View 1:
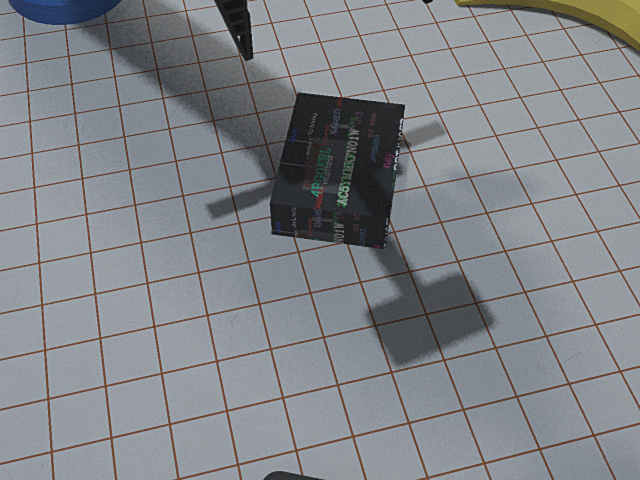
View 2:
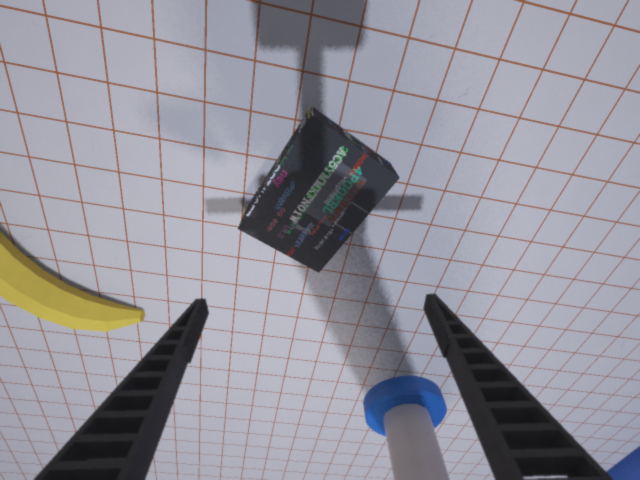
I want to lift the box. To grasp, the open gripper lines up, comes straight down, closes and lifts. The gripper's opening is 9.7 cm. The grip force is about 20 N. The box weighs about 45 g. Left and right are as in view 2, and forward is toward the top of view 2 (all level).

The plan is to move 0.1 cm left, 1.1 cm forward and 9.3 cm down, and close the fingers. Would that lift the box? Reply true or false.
true

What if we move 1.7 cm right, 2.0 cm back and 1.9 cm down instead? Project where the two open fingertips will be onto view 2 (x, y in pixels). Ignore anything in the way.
[256, 308] and [439, 304]

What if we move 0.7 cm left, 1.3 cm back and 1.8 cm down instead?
[207, 300] and [396, 296]

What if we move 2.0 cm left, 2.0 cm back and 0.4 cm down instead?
[176, 331] and [375, 326]

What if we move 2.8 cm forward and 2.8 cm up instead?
[170, 300] and [461, 294]
